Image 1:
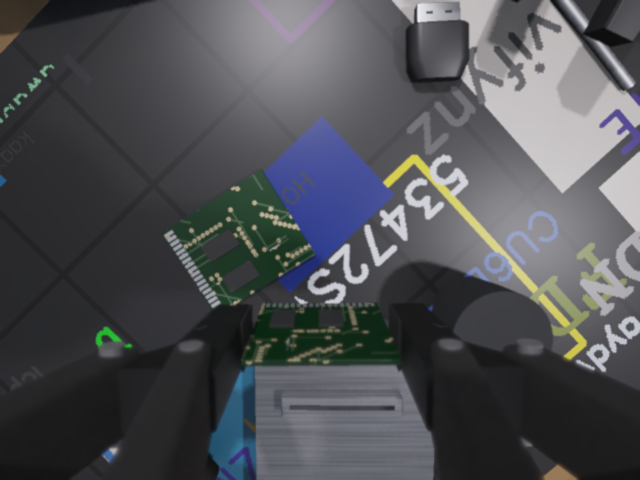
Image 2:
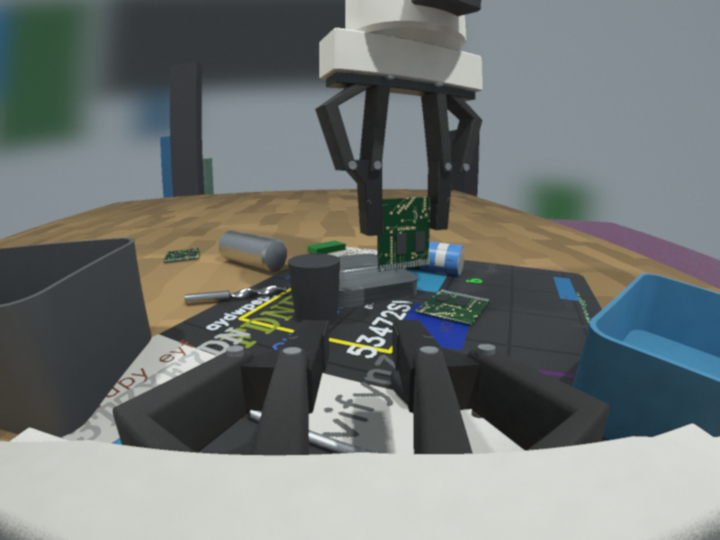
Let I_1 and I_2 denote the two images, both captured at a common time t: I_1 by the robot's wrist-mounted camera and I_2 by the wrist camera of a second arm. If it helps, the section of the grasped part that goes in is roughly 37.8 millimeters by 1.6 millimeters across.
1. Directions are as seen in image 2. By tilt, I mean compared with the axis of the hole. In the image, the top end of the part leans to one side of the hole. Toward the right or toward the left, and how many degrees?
Toward the left, 2°
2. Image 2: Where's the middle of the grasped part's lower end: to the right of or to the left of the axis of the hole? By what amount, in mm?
Right, 26 mm
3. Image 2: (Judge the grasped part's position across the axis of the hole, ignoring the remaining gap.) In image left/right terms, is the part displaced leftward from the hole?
No
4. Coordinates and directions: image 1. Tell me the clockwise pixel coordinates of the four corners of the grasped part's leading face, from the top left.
[262, 303], [376, 302], [376, 307], [263, 308]
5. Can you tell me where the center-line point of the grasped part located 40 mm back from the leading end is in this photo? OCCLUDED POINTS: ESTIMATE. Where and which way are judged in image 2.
[404, 205]
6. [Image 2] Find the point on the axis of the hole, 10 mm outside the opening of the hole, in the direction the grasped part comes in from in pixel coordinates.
[366, 253]
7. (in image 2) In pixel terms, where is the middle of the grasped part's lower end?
[404, 267]
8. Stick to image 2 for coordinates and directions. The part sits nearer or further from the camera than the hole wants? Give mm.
Nearer, 32 mm.
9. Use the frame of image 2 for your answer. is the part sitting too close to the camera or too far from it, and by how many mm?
too close to the camera, 32 mm
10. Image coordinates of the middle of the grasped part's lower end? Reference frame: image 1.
[319, 305]
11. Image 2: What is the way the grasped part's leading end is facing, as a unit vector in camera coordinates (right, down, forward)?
[0.02, 0.97, 0.26]
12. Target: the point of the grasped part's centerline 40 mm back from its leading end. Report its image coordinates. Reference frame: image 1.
[321, 354]
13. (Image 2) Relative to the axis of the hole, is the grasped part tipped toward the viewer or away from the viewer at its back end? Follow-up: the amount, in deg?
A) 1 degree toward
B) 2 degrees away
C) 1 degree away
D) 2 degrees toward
B
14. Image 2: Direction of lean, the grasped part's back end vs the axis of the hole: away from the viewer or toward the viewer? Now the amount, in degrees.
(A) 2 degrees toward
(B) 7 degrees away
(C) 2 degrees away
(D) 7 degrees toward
C
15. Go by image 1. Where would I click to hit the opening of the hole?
[342, 407]
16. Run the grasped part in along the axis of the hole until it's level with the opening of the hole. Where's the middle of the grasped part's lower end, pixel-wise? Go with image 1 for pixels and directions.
[319, 298]
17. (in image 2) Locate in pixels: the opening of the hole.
[366, 266]
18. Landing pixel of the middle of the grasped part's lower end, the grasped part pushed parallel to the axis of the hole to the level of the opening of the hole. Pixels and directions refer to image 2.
[403, 281]
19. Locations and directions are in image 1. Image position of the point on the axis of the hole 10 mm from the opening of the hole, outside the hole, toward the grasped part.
[343, 421]
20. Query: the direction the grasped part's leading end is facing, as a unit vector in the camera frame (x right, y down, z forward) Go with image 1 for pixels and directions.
[-0.01, -0.17, 0.99]
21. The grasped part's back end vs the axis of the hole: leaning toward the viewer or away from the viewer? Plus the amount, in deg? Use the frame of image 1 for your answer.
Away, 3 degrees
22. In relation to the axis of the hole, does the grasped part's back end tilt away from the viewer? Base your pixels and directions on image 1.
Yes
